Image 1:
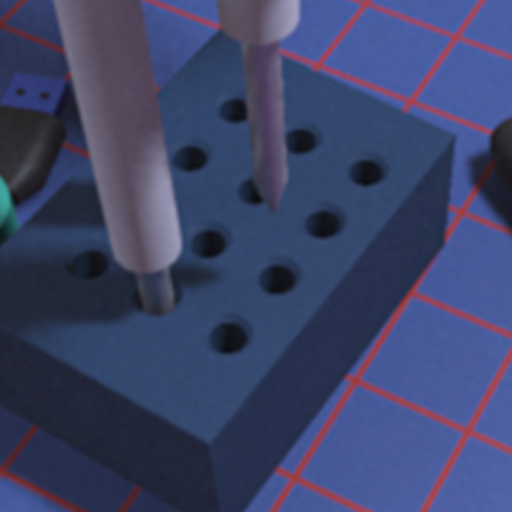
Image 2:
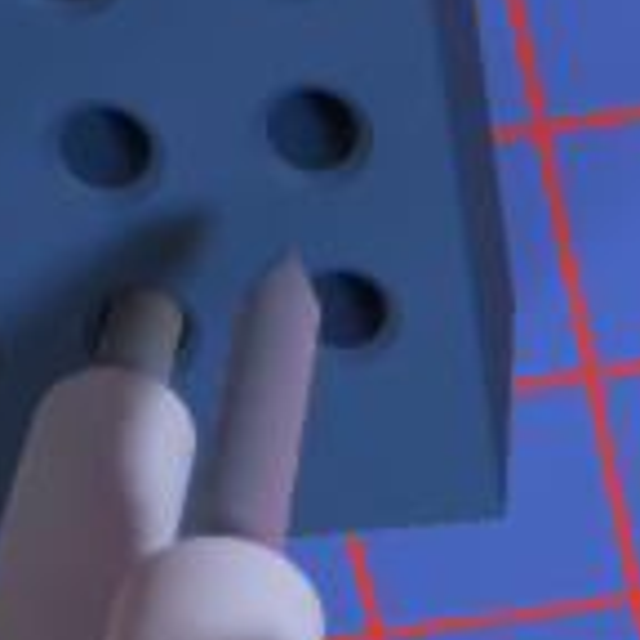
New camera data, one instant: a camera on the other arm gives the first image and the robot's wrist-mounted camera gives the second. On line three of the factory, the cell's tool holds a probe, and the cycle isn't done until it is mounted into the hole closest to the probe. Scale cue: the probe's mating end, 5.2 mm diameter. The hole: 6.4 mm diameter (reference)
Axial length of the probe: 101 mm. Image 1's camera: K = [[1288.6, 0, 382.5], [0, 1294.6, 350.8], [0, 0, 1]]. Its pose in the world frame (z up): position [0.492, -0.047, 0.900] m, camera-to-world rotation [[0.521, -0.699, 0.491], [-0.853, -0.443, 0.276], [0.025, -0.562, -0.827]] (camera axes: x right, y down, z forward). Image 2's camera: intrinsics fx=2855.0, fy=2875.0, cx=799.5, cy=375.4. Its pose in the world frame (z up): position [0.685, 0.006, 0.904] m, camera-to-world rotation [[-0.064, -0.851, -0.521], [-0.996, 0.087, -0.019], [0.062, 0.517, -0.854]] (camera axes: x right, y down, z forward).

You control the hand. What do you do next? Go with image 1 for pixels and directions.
It's lined up and straight, so push it straight in.
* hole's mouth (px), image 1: (276, 275)
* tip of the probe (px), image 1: (272, 211)
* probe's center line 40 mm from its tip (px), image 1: (258, 16)
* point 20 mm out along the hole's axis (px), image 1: (271, 197)
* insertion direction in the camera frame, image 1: [-0.02, 0.56, 0.83]
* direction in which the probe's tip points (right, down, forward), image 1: [-0.02, 0.56, 0.83]
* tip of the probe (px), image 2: (289, 251)
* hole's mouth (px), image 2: (311, 137)
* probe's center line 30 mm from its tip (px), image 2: (240, 514)
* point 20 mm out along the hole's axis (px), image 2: (284, 280)
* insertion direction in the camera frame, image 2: [-0.06, -0.52, 0.85]
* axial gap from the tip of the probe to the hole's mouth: 16.5 mm
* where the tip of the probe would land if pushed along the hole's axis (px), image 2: (311, 136)
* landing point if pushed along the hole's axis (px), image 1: (277, 275)
